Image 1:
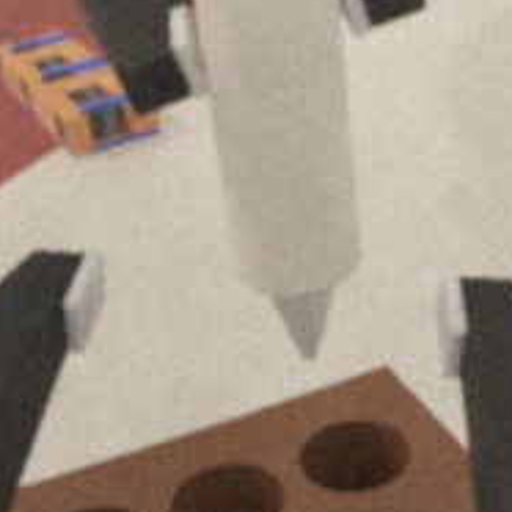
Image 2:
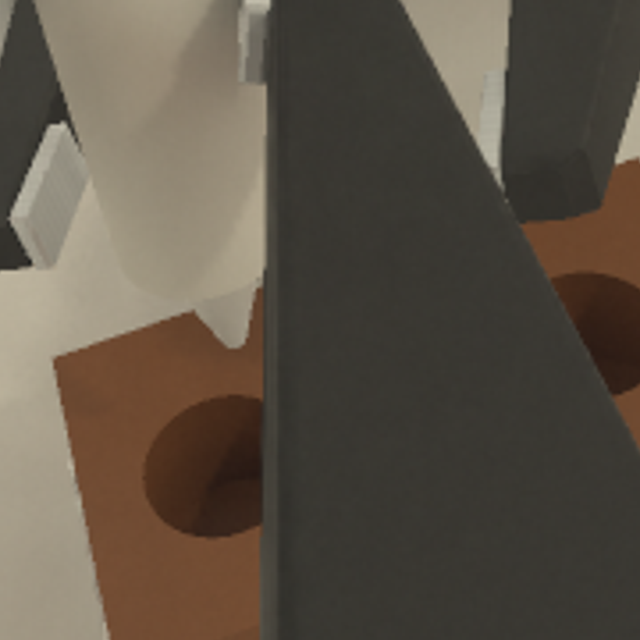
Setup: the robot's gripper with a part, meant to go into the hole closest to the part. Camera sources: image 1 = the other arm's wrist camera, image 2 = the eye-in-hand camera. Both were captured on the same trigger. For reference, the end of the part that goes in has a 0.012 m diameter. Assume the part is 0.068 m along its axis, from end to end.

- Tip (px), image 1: (309, 355)
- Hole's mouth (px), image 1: (354, 454)
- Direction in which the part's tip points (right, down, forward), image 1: [0.08, 0.89, 0.44]
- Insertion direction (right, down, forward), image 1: [0.08, 0.89, 0.44]
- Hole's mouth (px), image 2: (222, 463)
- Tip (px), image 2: (234, 339)
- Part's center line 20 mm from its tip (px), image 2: (196, 199)
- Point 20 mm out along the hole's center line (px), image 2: (186, 341)
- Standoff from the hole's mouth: 20.0 mm
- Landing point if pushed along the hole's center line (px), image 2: (268, 462)
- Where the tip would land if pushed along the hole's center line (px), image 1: (322, 458)

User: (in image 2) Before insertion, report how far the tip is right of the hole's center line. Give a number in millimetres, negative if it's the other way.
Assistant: 4.8
